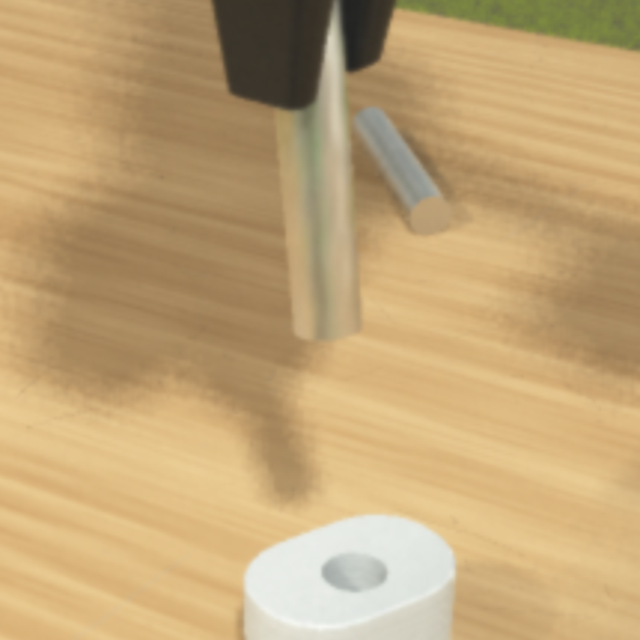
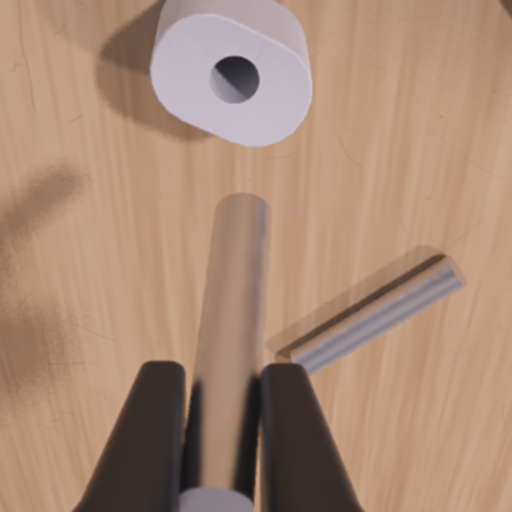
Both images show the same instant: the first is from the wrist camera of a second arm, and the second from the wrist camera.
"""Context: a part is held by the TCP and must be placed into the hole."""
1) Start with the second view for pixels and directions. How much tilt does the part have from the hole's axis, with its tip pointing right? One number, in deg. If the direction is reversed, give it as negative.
4
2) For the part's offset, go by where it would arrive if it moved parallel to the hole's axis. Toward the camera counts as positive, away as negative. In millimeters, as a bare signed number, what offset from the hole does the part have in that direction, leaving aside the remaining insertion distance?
-4.9
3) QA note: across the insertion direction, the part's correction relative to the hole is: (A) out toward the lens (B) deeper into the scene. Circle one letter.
A
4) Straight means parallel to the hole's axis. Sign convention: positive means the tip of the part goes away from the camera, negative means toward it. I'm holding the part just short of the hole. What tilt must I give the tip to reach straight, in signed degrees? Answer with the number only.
8
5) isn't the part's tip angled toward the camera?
yes
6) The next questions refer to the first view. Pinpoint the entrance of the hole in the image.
(354, 571)
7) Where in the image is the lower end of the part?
(328, 328)
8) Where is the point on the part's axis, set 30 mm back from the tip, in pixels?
(313, 136)
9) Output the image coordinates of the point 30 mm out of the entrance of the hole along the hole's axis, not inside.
(359, 418)
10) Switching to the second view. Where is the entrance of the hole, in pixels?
(234, 80)
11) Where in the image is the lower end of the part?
(243, 215)
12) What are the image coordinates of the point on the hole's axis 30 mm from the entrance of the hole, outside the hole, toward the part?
(233, 147)
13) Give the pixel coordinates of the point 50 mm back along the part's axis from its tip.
(220, 452)
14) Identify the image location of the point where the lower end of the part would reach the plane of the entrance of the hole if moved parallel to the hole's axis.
(242, 101)
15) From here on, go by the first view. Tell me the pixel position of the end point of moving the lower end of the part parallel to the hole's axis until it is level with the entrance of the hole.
(323, 568)
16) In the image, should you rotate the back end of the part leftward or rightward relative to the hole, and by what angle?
Rightward, 5°
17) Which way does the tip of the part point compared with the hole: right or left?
Right
